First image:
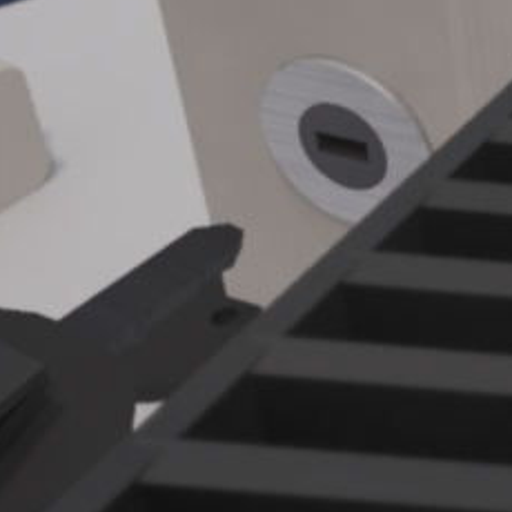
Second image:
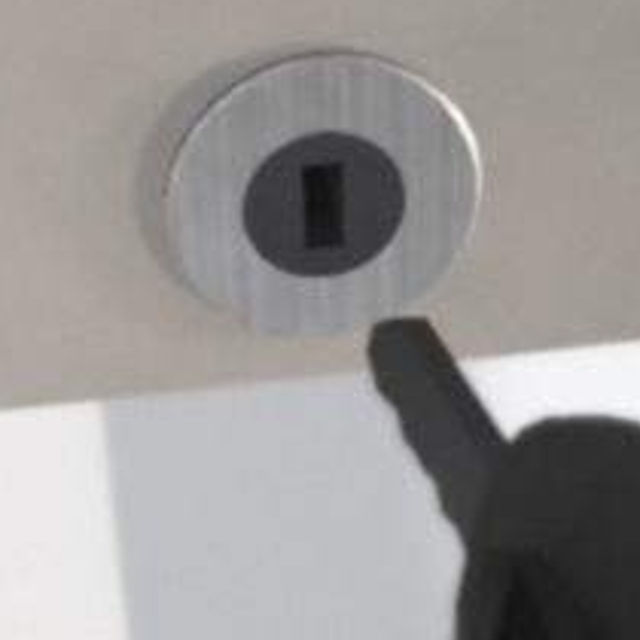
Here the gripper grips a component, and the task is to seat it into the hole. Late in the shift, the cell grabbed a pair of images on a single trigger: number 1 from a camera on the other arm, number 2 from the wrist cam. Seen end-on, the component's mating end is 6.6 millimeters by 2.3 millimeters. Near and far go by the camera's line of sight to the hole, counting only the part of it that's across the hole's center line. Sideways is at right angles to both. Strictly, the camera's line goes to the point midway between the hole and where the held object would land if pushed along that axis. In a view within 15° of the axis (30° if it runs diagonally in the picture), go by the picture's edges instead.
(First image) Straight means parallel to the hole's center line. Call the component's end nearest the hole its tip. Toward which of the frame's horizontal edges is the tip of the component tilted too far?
Toward the bottom edge
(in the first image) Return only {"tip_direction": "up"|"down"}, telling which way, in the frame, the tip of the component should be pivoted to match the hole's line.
{"tip_direction": "up"}
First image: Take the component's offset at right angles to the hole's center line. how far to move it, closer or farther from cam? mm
farther, 1.2 mm
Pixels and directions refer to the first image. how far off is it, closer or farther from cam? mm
closer, 1.2 mm
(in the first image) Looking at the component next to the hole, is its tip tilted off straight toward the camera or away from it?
Its tip is tilted off away from the camera.
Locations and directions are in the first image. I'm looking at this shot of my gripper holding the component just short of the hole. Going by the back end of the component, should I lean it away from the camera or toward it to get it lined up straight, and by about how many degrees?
Away from the camera, 5.9°
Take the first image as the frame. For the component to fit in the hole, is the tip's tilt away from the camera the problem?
Yes
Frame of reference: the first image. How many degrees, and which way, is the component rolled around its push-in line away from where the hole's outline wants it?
12.9° clockwise.
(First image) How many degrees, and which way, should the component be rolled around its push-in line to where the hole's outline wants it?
12.9° counterclockwise.
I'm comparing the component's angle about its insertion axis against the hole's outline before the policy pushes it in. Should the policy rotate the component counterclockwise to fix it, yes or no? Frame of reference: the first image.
Yes.
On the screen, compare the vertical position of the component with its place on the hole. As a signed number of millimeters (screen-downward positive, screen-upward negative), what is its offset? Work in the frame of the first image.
-1.1 mm
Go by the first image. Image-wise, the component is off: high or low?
High
